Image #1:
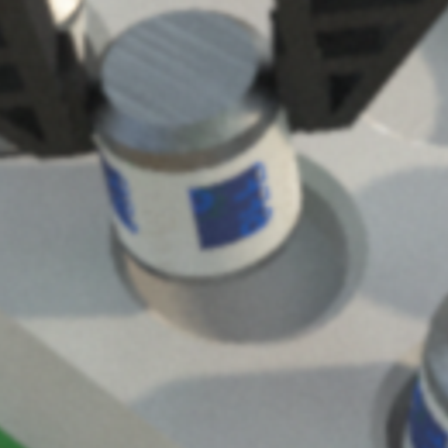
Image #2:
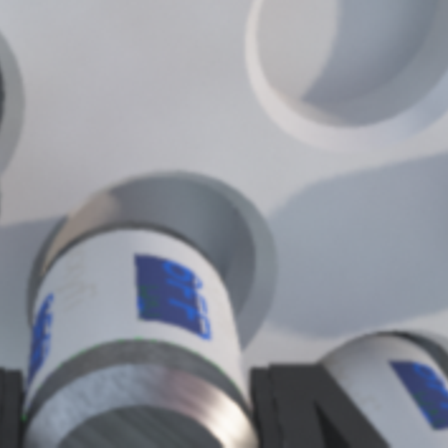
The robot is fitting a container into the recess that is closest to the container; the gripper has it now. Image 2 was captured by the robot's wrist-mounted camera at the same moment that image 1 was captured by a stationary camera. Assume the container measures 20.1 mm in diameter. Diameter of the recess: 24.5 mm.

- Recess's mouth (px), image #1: (238,241)
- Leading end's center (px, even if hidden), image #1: (211,226)
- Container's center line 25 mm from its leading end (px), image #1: (180,70)
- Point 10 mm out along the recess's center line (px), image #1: (246,186)
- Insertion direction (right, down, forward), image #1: [-0.02, 0.56, 0.83]
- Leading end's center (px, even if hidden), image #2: (131,298)
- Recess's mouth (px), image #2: (154,287)
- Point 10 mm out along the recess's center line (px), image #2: (180,354)
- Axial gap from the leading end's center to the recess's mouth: 1.9 mm
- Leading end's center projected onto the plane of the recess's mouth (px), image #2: (127,287)
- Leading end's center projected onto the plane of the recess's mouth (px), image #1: (210,236)

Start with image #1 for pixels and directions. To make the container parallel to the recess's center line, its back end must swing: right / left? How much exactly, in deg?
Right, 11.8°

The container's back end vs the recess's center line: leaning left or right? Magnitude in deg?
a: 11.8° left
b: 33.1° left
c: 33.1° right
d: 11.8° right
a

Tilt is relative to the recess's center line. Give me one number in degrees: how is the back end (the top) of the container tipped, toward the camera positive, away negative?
-3.1°

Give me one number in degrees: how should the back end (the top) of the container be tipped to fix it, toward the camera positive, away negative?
+3.1°

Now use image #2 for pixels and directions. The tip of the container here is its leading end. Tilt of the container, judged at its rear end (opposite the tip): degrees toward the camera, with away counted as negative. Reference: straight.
7.6°

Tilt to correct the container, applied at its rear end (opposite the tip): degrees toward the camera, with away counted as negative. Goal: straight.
-7.6°
